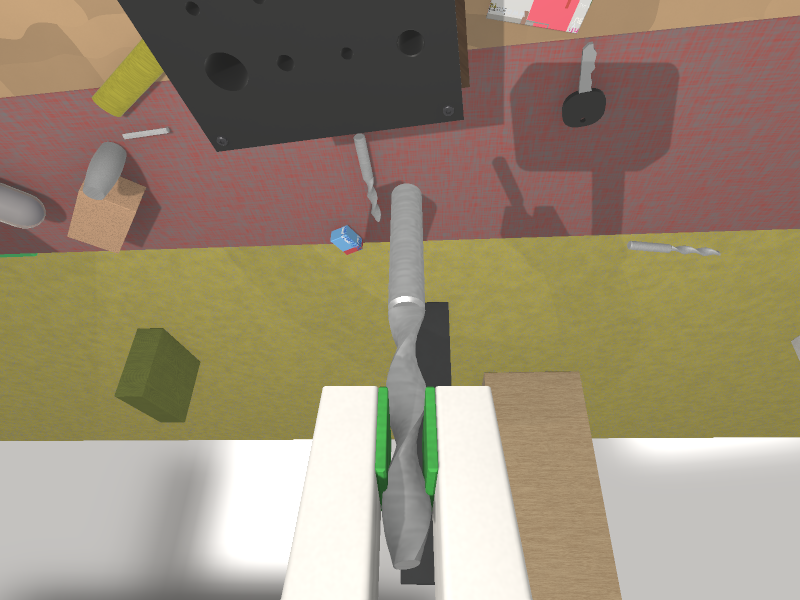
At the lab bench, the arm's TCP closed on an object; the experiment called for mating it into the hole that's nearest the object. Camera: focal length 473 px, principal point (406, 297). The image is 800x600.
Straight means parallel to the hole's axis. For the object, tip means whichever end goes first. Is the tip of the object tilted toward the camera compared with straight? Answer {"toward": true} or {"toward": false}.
{"toward": false}
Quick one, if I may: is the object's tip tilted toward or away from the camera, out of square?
Away
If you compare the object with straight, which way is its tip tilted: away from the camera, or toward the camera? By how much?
Away from the camera, 8 degrees
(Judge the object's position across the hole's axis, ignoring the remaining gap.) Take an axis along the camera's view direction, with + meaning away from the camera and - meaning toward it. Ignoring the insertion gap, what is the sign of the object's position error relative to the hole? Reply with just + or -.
+
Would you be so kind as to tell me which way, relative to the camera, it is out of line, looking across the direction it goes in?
Away from the camera
